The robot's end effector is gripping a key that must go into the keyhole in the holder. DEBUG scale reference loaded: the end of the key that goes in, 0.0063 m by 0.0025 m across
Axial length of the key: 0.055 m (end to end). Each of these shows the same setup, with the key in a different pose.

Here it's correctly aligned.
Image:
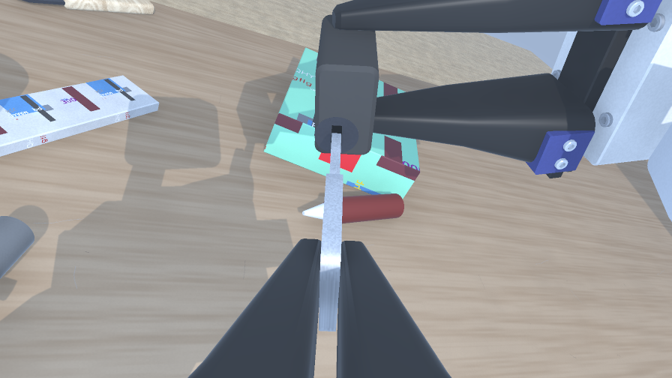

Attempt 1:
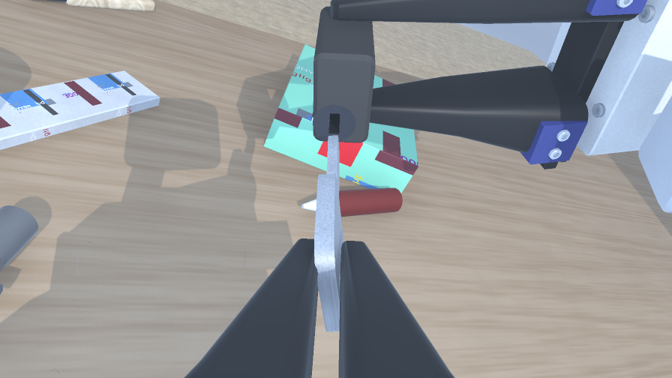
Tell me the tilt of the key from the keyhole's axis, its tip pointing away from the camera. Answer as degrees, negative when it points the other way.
1
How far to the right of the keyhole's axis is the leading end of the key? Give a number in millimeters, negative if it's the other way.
0
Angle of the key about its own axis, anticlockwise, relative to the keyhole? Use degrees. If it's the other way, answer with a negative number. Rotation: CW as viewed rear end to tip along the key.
7
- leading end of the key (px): [333, 138]
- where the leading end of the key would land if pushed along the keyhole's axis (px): [334, 127]
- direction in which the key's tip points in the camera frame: [0.01, -0.66, 0.75]

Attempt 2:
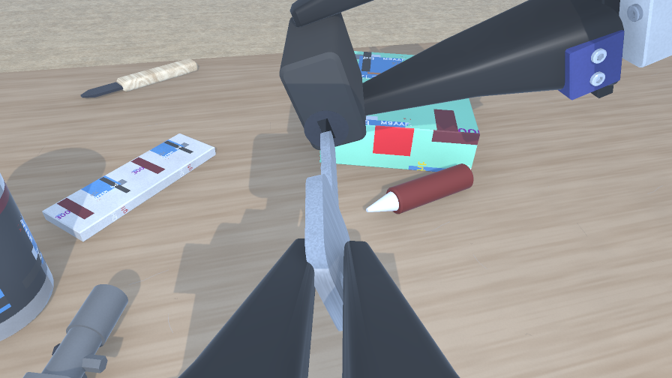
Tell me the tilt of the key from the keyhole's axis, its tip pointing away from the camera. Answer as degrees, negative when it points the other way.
0
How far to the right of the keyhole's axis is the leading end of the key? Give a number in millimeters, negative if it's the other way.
0
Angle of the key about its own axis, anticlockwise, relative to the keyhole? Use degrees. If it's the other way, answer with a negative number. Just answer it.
-4
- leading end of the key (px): [327, 134]
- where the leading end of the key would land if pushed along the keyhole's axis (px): [327, 133]
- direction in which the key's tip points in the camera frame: [-0.04, -0.68, 0.73]

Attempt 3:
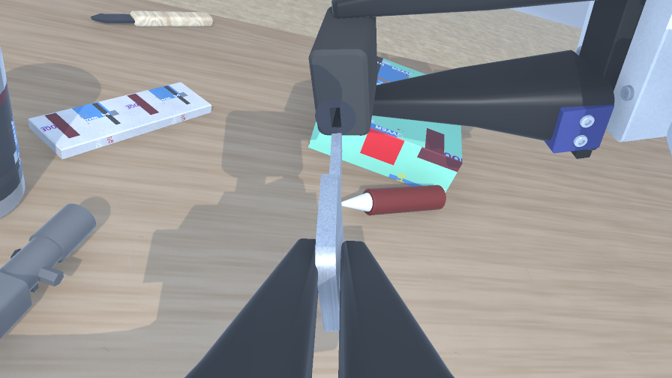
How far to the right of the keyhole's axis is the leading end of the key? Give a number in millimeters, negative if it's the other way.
2
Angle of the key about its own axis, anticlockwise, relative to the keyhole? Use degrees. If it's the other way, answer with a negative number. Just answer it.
-1
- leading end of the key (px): [337, 136]
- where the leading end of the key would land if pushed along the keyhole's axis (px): [342, 115]
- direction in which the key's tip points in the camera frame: [0.03, -0.67, 0.74]

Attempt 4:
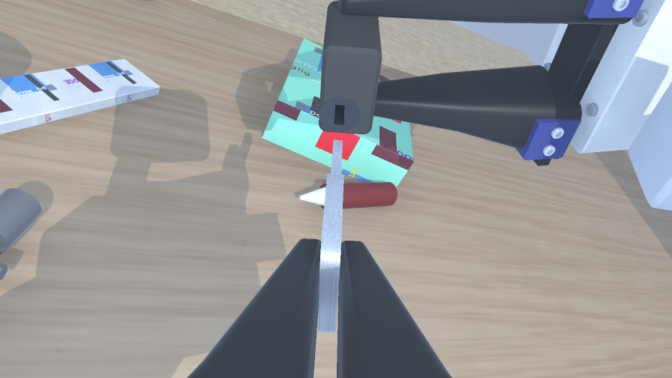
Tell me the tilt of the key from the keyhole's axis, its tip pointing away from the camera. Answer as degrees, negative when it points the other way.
4
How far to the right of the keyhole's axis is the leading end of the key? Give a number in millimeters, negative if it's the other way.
0
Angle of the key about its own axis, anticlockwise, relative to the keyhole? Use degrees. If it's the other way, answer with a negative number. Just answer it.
2
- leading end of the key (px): [338, 142]
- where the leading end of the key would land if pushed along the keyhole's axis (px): [338, 121]
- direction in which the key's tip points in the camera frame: [0.04, -0.63, 0.78]

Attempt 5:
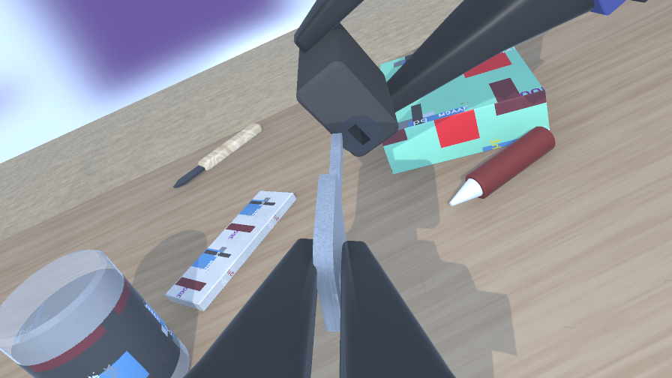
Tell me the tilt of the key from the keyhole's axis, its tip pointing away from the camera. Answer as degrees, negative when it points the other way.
-3
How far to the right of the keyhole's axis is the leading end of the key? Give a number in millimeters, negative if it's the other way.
-6
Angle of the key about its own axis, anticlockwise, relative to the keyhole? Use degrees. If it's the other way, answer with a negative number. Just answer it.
-35
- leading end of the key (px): [337, 136]
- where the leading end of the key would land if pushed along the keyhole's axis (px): [337, 133]
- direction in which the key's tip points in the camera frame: [0.03, -0.67, 0.74]

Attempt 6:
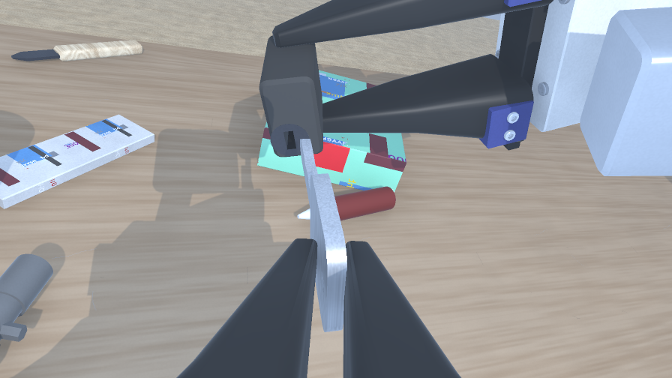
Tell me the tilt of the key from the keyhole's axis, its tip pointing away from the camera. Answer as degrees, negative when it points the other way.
2
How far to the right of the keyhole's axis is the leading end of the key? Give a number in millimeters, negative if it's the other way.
4
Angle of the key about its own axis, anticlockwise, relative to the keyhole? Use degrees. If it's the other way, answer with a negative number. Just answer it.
-8
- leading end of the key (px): [304, 141]
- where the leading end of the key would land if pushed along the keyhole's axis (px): [305, 114]
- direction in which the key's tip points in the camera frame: [-0.16, -0.64, 0.76]

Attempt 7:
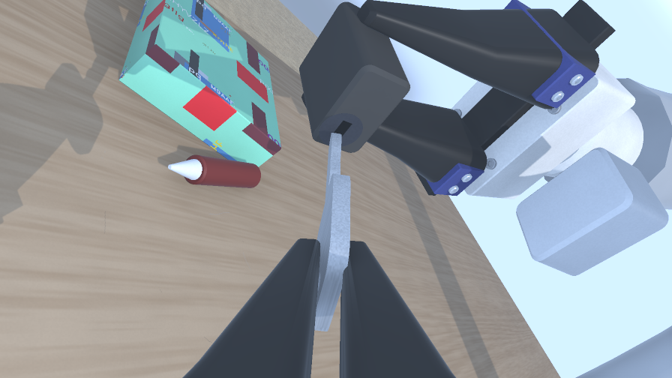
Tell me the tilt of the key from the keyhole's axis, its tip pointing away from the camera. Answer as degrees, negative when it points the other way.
10
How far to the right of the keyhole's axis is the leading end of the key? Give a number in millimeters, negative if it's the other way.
-2
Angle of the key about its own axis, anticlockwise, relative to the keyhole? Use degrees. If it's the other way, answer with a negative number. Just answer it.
22
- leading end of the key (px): [335, 136]
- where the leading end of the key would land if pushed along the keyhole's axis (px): [335, 134]
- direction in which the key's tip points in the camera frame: [0.03, -0.67, 0.74]
